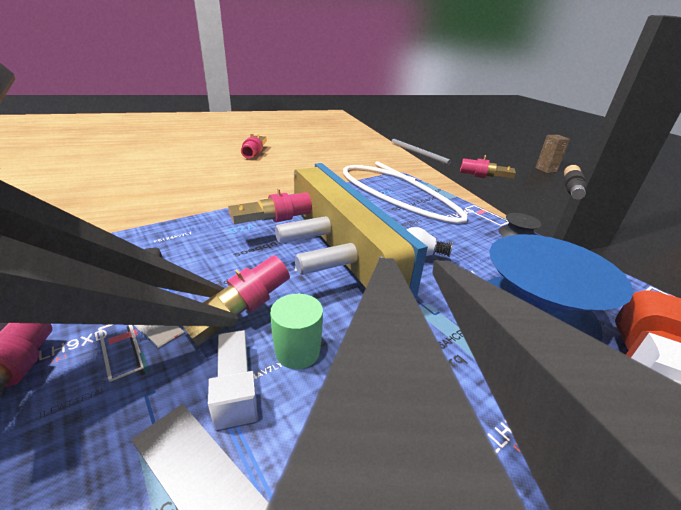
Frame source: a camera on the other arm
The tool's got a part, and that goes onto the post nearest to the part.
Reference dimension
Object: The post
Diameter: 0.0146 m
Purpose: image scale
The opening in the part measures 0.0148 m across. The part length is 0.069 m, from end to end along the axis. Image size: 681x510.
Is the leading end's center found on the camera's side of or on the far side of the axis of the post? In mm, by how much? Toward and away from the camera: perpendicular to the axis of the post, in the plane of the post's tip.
Unclear from this view: probably between 6.0 mm to the camera's side and 4.0 mm to the far side. A closer look or another angle would help.
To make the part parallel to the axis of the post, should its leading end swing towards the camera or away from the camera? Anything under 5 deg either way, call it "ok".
ok
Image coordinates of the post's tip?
(297, 265)
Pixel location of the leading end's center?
(281, 267)
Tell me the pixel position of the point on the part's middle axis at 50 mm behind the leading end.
(215, 312)
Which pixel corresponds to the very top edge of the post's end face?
(296, 256)
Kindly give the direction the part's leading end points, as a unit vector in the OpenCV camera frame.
[0.73, -0.54, 0.42]
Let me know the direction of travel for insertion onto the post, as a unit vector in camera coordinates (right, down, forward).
[0.89, -0.20, 0.40]
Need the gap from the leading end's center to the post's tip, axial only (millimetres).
11.3 mm
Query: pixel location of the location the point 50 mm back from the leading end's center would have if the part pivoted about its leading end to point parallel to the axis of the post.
(202, 284)
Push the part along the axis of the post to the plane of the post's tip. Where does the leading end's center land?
(297, 263)
